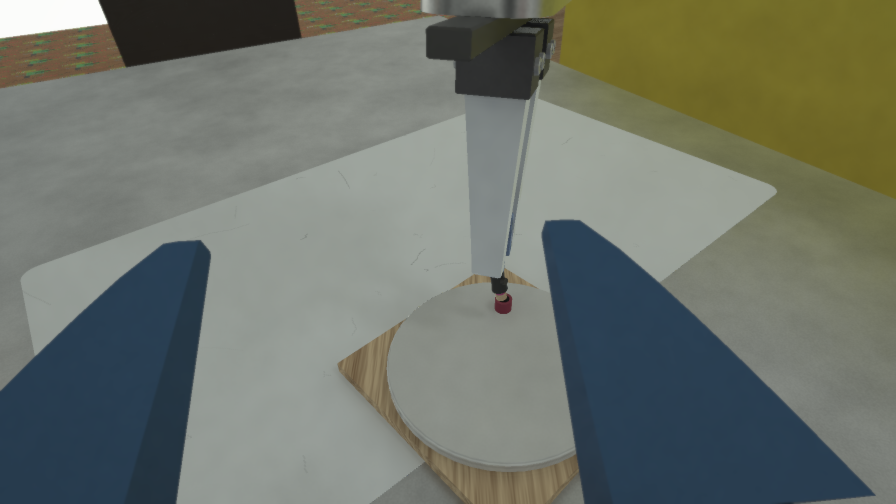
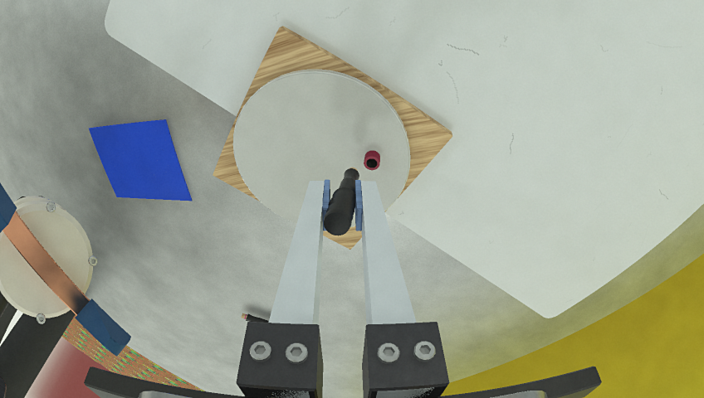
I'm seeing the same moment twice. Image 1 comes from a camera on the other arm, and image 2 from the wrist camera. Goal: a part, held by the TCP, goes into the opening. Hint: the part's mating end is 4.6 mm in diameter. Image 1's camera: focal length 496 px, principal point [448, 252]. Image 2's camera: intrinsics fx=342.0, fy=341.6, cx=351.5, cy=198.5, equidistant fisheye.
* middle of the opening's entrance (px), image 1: [503, 298]
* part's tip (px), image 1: [501, 297]
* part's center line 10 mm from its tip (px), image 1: [497, 279]
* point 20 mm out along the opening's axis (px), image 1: [505, 263]
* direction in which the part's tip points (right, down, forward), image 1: [0.21, 0.80, 0.56]
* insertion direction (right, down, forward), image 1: [0.03, 0.79, 0.62]
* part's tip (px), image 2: [352, 171]
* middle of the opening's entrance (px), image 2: [371, 163]
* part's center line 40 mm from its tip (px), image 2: [340, 212]
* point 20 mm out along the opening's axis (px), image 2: [368, 187]
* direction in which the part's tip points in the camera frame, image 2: [0.11, -0.43, 0.90]
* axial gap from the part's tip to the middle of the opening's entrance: 0.81 cm
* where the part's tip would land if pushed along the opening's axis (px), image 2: [354, 162]
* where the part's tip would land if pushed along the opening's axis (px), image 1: [500, 311]
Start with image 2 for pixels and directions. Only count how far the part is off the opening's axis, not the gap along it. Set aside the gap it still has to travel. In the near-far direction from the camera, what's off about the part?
It's too far from the camera.
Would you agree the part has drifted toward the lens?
No
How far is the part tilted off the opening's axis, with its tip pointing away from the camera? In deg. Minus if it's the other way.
11
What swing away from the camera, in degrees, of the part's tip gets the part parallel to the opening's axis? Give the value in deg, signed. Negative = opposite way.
-11
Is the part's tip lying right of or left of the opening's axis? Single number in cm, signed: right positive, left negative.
-0.80
